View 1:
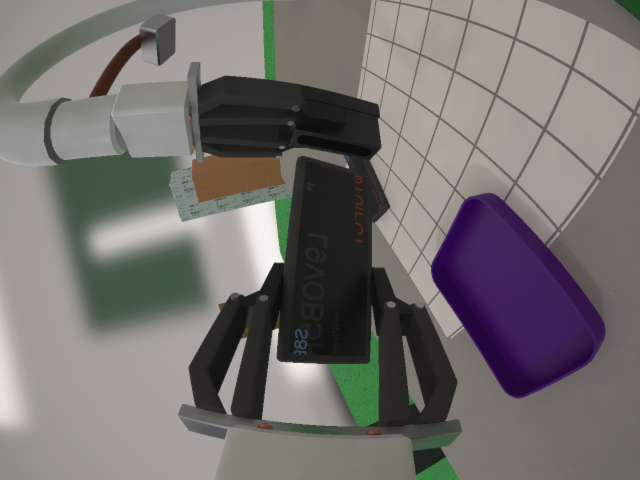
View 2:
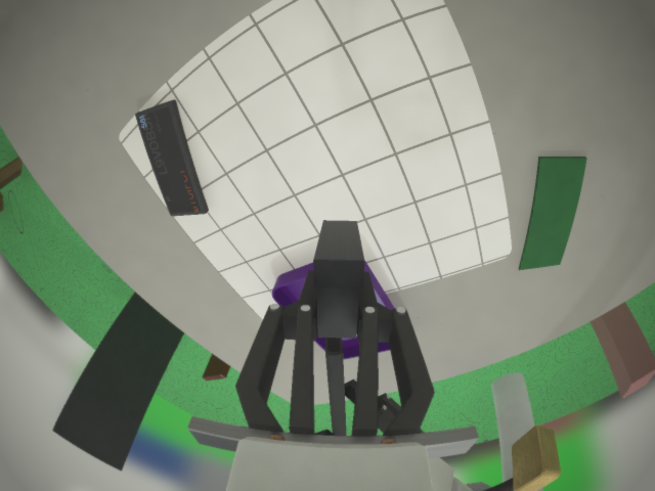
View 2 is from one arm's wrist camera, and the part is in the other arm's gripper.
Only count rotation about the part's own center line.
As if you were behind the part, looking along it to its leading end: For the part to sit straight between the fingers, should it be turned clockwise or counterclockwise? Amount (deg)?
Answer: counterclockwise, 22.4°
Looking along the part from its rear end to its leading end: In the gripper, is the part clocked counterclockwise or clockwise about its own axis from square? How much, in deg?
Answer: clockwise, 22.4°
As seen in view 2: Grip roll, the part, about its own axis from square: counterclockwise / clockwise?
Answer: counterclockwise
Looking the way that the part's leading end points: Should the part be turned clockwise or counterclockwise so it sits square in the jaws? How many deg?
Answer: counterclockwise, 22.4°
